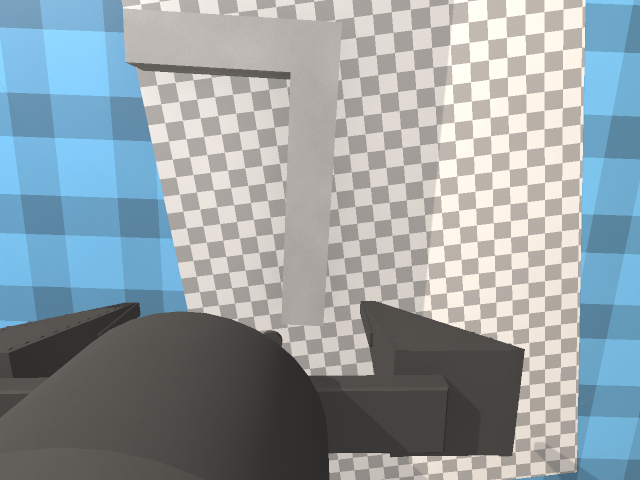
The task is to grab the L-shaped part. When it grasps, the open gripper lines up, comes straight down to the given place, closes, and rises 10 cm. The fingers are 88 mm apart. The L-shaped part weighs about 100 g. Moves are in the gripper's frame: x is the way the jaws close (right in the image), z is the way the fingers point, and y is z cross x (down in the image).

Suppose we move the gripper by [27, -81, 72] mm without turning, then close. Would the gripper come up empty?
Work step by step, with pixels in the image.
Open fingertips: [234, 115] and [397, 114]
Their height above the table: 6 mm
Way in: clear.
The fingers overlap it by 13 mm from their tips.
Width at the pads: 23 mm
Once gripped, the pads press on it head-on.
Weight: about 100 g
Center of mass: [278, 139], 22 mm horizontally from the middle of where it's gripped
The pads can hold that.
Answer: No

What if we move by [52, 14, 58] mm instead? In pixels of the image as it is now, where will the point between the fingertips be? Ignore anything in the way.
[362, 289]

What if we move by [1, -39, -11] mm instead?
[241, 214]
